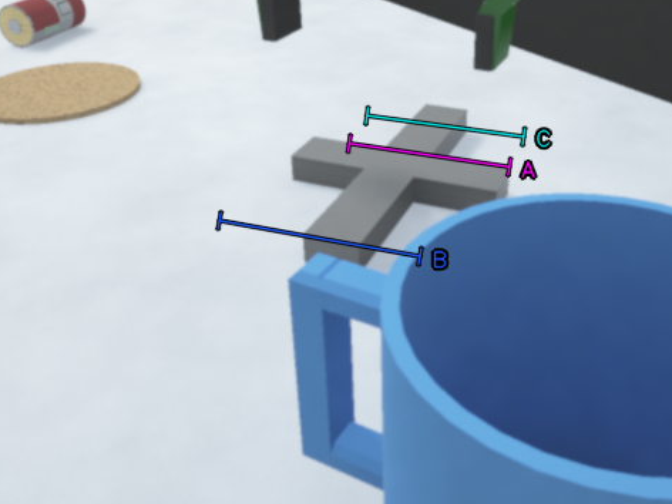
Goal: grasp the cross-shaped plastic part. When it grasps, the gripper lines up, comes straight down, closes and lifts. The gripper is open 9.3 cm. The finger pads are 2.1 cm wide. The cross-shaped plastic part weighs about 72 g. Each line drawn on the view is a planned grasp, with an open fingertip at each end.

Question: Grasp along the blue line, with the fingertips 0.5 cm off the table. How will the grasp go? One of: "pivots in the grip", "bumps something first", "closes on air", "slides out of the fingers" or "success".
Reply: success
